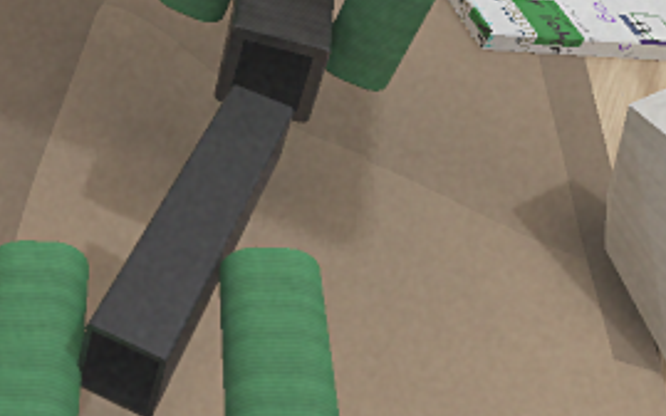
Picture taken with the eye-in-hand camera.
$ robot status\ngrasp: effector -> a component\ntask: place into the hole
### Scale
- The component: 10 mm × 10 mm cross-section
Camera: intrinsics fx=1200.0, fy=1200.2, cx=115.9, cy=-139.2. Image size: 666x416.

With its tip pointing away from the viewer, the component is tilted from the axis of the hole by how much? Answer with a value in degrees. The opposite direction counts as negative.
+4

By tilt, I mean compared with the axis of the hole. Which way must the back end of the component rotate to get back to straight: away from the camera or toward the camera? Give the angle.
Away from the camera, 4°

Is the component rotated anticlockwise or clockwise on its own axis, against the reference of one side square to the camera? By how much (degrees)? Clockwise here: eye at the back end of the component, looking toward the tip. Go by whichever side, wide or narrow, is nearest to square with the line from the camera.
anticlockwise, 10 degrees

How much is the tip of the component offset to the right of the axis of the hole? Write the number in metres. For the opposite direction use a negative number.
-0.0012

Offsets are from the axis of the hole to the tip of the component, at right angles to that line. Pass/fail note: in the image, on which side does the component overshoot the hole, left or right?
Left

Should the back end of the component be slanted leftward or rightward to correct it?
It should be slanted rightward.

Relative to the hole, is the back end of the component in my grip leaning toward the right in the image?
No

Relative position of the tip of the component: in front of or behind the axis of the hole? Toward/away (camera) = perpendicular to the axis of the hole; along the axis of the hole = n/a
behind

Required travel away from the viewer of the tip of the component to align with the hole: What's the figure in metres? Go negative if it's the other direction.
-0.0018

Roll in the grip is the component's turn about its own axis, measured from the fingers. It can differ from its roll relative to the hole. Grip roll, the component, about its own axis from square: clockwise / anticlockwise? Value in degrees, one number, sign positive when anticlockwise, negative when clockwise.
-11
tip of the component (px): [256, 122]
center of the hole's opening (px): [270, 75]
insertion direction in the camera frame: [0.20, -0.45, 0.87]
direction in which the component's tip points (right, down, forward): [0.39, -0.35, 0.85]
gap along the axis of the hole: 0.0096 m
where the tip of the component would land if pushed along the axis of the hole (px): [261, 83]
